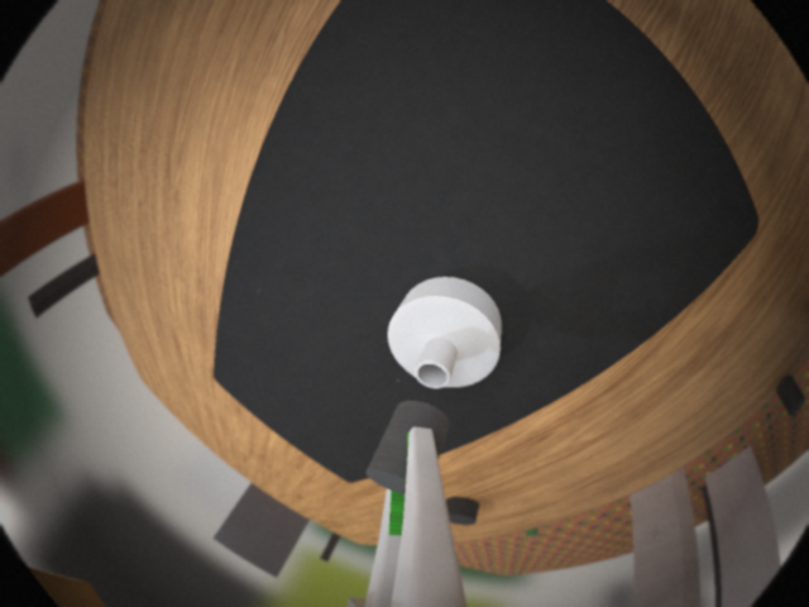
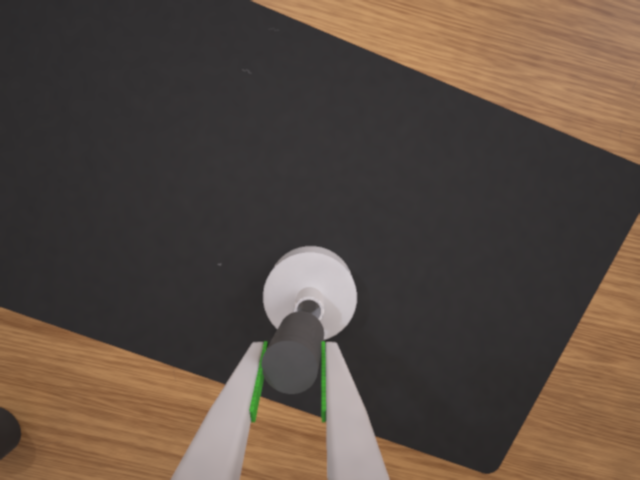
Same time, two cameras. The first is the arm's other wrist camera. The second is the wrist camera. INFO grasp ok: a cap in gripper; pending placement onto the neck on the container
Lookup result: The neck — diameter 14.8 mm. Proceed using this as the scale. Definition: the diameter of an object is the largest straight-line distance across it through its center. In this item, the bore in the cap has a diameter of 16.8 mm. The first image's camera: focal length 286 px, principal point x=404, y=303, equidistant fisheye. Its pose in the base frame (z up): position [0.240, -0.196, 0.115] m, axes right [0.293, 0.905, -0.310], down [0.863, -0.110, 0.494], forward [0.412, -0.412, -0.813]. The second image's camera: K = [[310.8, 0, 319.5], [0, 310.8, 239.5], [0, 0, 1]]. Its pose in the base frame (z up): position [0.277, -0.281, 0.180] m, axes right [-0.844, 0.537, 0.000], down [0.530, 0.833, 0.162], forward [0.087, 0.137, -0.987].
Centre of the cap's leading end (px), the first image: x=422, y=416
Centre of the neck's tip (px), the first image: x=432, y=375
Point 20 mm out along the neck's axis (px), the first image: x=418, y=414
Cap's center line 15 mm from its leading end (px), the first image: x=408, y=452
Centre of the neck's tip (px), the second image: x=308, y=311
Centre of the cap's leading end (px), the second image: x=301, y=332
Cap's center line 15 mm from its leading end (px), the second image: x=295, y=350
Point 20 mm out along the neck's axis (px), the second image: x=307, y=329
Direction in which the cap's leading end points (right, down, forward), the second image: [0.10, -0.15, 0.98]
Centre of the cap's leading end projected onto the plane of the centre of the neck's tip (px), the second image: x=303, y=315
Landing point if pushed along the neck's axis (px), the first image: x=435, y=381

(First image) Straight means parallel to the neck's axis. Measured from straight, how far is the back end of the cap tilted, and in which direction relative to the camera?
6°, away from the camera

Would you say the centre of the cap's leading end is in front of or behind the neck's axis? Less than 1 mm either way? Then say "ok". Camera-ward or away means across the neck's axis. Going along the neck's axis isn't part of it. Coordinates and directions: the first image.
Behind

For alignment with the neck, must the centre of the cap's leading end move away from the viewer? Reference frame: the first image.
No
